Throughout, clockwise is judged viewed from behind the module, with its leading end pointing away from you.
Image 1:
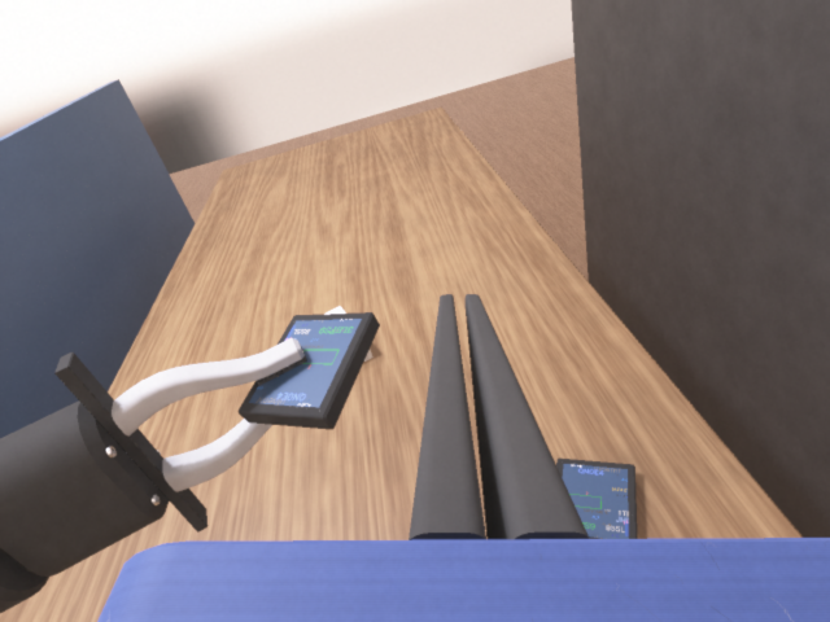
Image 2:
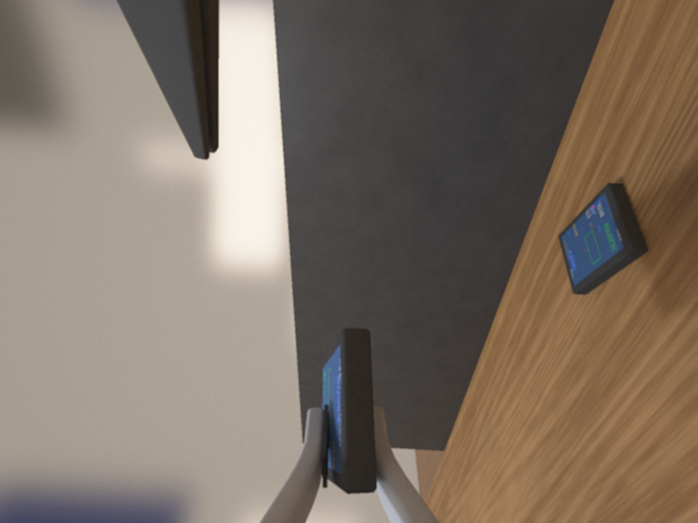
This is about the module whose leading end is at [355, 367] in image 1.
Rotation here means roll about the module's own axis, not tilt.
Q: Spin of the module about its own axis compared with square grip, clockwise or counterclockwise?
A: Clockwise
